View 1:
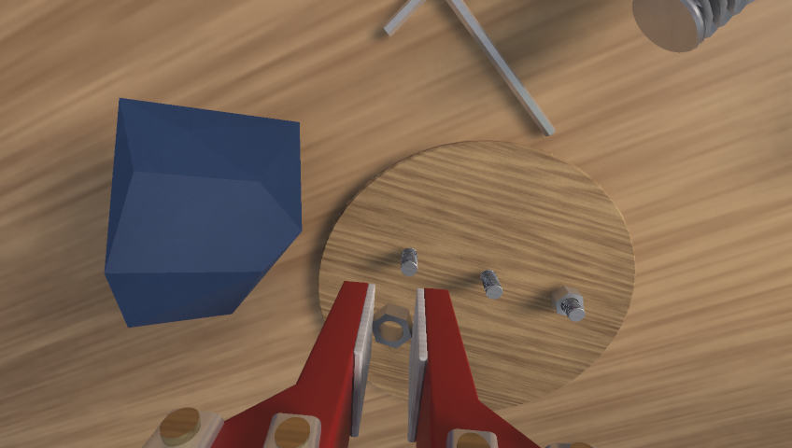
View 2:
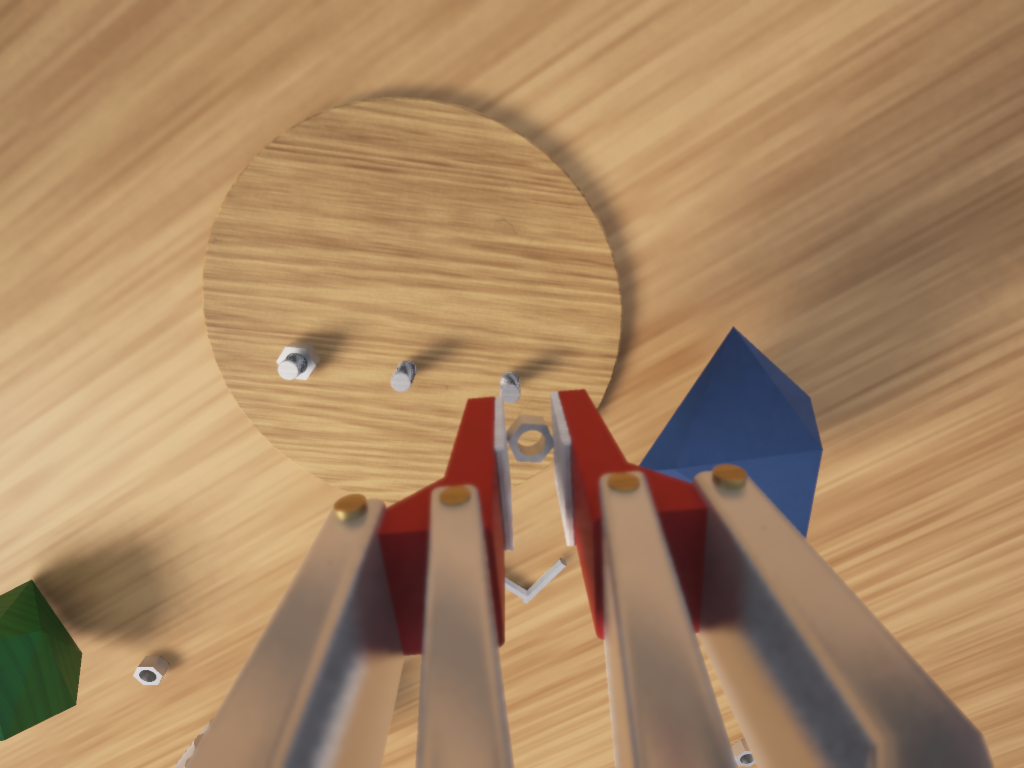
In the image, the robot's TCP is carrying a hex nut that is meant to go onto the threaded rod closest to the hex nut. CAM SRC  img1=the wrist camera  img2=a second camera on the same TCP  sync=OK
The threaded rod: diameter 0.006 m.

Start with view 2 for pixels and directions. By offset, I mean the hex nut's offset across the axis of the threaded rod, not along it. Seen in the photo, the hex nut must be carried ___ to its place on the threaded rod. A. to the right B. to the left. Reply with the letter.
B
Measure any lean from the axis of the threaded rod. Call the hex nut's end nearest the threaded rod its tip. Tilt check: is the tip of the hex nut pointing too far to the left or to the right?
left
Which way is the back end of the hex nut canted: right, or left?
It's canted right.
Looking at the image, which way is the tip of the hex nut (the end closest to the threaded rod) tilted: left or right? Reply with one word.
left
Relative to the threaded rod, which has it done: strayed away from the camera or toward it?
toward
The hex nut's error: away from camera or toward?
Toward the camera.
